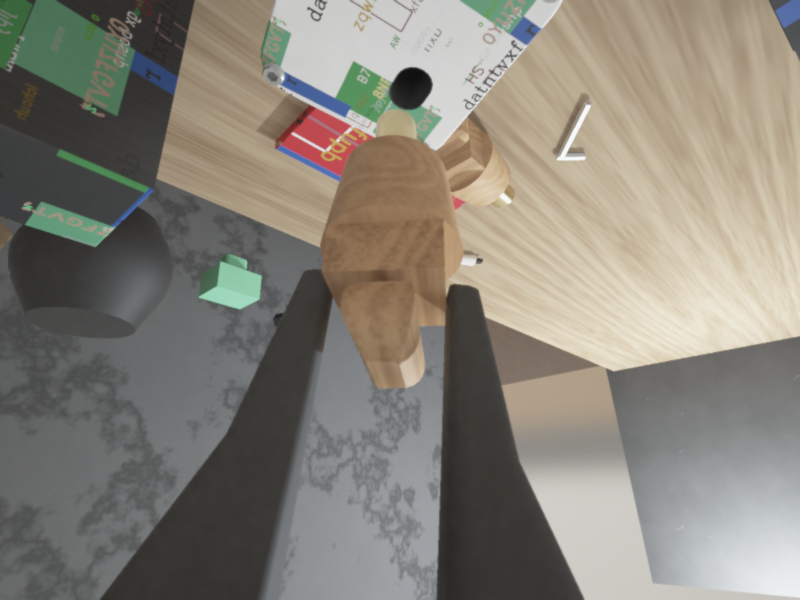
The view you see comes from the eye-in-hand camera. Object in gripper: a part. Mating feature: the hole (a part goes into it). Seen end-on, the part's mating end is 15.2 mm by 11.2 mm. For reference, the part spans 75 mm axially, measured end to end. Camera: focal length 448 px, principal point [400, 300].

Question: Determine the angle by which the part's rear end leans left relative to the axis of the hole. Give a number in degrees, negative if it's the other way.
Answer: -5

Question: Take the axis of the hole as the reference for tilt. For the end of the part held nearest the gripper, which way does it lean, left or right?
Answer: right

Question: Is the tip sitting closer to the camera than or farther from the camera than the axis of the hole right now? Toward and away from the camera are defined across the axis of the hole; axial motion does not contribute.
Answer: Closer

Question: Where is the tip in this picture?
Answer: [396, 131]

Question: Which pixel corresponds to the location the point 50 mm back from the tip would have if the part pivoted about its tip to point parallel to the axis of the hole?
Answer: [370, 278]

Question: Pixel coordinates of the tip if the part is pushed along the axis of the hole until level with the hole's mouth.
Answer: [405, 85]

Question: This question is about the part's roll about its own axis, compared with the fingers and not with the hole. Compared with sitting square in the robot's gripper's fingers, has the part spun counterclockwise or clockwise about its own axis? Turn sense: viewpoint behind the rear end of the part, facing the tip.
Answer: Counterclockwise

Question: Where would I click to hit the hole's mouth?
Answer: [410, 89]

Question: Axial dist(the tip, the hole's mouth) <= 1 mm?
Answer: No

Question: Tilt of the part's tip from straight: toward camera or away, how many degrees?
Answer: Away, 3°

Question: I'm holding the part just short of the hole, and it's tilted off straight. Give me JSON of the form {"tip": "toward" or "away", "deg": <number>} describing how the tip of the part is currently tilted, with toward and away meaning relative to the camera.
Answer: {"tip": "away", "deg": 3}

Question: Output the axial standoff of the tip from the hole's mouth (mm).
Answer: 20.3 mm

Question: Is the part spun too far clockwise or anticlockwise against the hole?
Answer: anticlockwise

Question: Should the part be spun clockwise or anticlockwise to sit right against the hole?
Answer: clockwise

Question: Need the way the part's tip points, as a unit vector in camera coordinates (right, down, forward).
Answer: [0.02, -0.86, 0.50]

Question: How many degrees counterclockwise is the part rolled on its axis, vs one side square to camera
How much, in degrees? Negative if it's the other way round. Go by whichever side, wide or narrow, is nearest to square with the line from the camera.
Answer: +8
